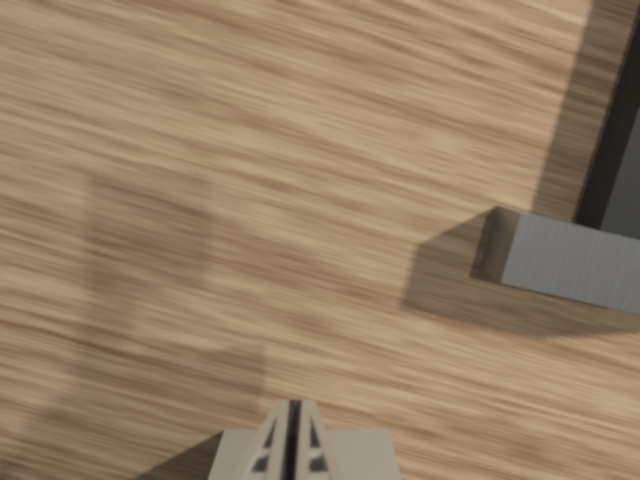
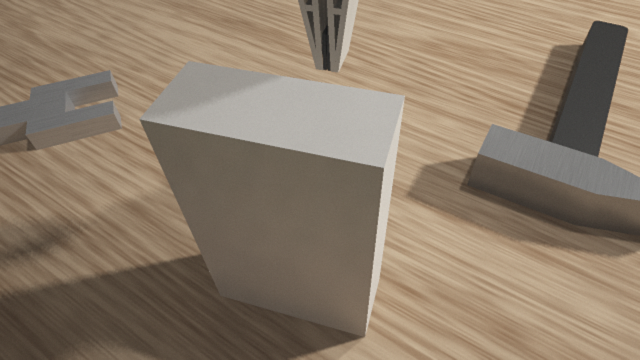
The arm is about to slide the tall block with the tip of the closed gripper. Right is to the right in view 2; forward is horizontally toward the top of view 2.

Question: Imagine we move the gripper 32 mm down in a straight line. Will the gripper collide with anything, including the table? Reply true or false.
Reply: false
